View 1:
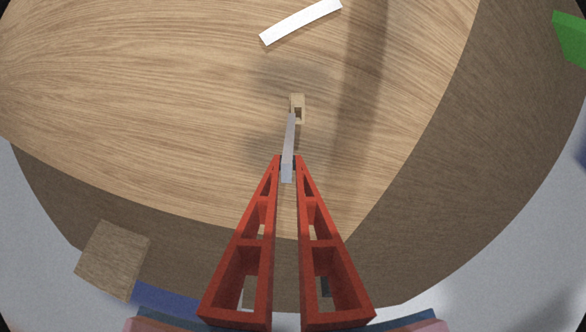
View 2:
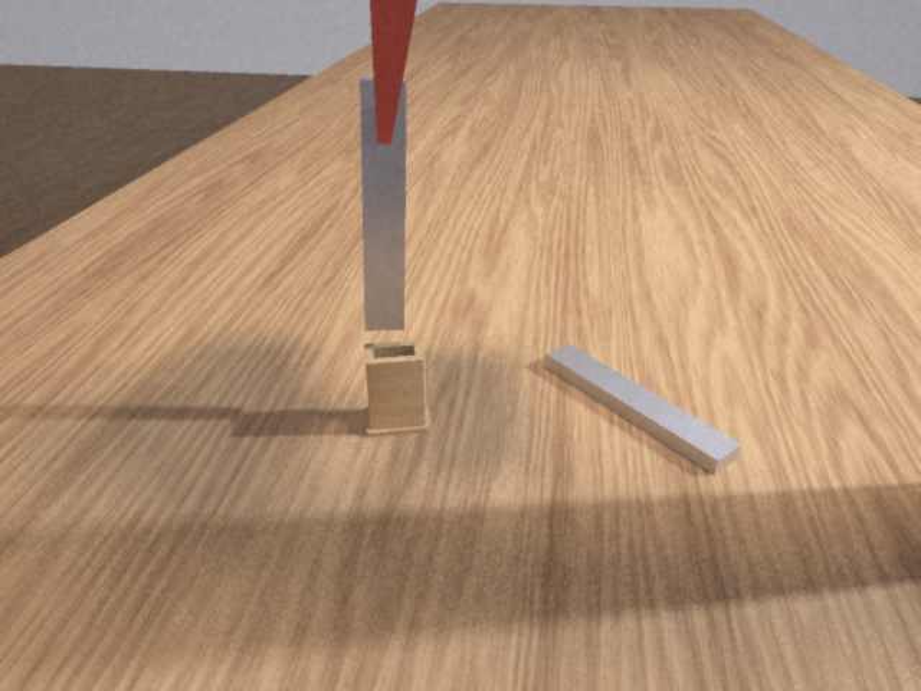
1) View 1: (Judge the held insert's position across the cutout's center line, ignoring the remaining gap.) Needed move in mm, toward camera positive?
2.9 mm
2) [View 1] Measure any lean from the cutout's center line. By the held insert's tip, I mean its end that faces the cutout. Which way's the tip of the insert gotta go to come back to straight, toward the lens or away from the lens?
Toward
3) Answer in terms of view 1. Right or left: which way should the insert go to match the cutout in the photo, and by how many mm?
Right, 7.0 mm
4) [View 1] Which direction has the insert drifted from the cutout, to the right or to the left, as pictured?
It has drifted to the left.
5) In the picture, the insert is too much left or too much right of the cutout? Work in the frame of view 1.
Too much left
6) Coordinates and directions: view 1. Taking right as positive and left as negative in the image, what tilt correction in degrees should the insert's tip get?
-3°
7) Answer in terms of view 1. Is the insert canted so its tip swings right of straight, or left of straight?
Right
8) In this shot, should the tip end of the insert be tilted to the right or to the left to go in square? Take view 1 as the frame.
It should be tilted to the left.
